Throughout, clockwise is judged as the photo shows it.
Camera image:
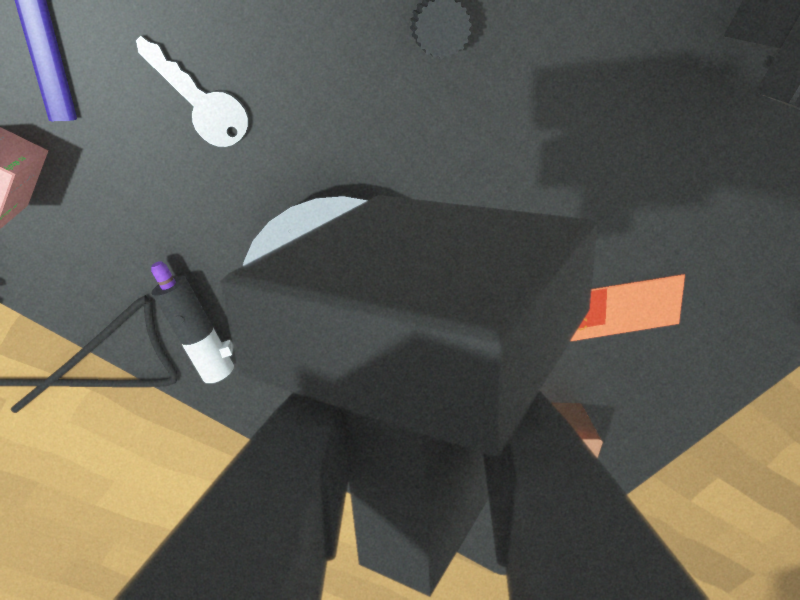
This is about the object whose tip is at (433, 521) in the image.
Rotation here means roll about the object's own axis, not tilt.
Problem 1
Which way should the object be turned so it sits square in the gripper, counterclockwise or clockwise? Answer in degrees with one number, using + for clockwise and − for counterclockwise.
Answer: -28
